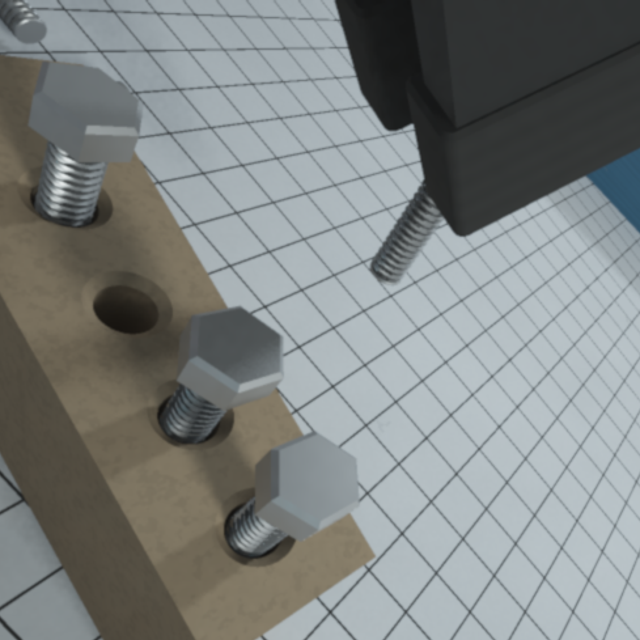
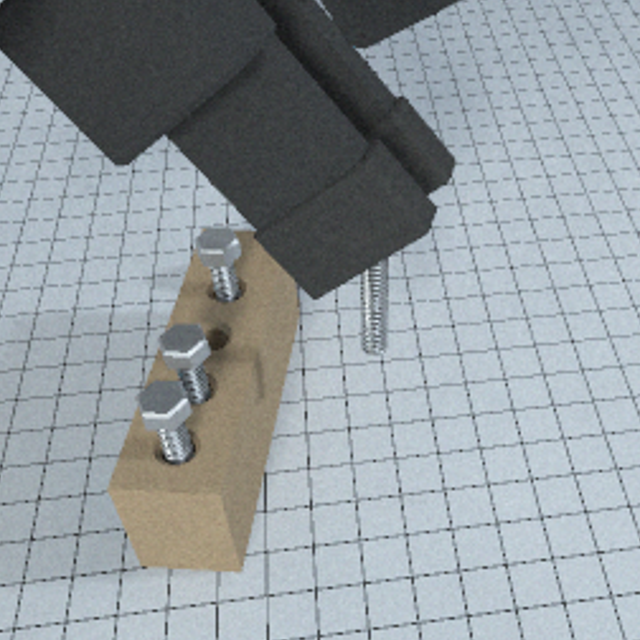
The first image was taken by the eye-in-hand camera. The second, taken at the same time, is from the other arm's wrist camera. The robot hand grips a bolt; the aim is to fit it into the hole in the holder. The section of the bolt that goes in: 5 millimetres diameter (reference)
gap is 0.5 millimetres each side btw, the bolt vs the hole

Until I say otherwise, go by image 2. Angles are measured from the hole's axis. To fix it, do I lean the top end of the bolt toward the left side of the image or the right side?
Left side
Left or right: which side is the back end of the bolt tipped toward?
Right
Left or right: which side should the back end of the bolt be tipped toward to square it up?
Left
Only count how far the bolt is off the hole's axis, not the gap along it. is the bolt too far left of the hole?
no
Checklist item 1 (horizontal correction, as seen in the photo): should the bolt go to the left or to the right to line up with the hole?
Left
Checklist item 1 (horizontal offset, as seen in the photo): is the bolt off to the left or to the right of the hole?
Right
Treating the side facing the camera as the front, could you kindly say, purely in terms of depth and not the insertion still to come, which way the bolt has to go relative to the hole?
Toward the back
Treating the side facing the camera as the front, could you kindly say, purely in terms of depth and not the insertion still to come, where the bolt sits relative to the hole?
In front of it
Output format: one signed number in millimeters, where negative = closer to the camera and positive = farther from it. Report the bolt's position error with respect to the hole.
-12.0
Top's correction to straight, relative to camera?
7° toward the camera.
